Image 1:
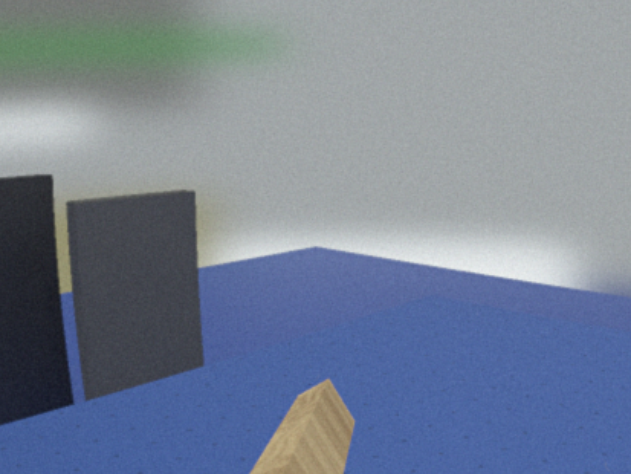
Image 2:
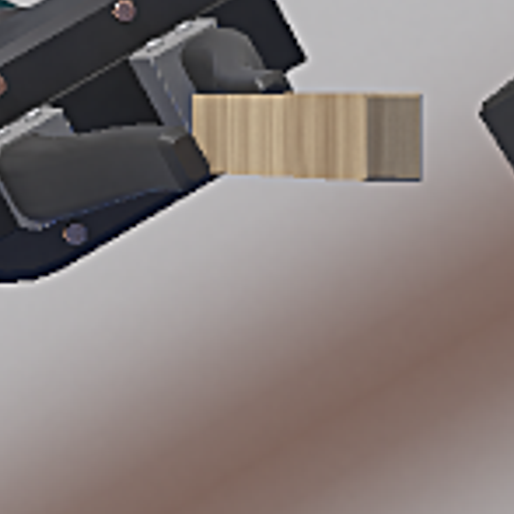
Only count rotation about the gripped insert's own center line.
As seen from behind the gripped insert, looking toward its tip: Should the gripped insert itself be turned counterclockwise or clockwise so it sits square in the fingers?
clockwise
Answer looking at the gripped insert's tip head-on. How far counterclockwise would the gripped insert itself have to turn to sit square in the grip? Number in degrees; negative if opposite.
30.0
